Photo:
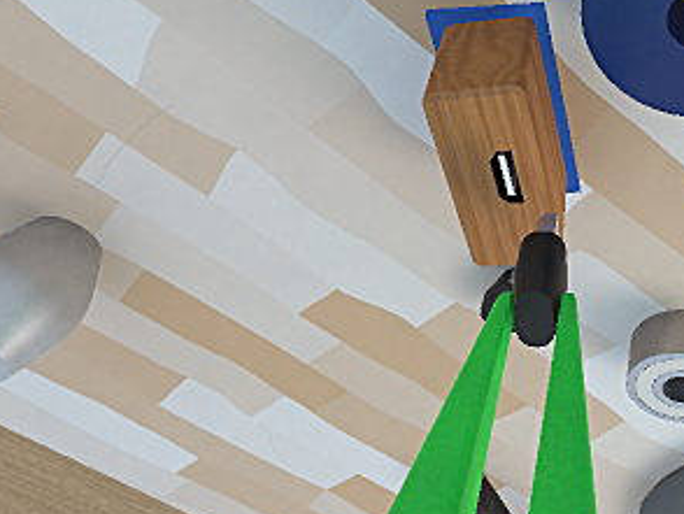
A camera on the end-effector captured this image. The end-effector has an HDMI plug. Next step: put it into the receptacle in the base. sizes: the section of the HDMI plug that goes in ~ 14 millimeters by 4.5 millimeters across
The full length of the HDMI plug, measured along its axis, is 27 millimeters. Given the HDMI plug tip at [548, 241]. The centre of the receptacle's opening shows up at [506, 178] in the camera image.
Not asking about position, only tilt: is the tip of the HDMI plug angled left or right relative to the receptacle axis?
right

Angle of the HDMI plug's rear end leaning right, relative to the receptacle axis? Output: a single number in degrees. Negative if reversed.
-3

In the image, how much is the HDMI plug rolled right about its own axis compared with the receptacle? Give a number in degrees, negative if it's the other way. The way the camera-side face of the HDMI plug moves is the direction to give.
6

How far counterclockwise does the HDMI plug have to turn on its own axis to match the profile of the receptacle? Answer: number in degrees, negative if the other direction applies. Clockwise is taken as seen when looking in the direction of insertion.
6

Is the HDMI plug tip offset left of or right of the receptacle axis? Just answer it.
right

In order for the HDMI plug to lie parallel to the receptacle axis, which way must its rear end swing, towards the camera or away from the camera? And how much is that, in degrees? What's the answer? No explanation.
away, 11 deg

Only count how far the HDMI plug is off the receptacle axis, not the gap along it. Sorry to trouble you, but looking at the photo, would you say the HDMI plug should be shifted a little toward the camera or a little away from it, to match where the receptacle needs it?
toward

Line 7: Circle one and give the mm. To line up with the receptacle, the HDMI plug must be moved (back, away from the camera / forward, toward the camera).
Forward, toward the camera, 9 mm
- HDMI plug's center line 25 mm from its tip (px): [535, 313]
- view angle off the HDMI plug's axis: 33 deg
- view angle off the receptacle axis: 40 deg
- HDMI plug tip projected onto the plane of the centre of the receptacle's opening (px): [551, 213]
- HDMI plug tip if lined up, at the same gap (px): [502, 205]
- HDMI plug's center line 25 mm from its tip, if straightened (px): [540, 332]
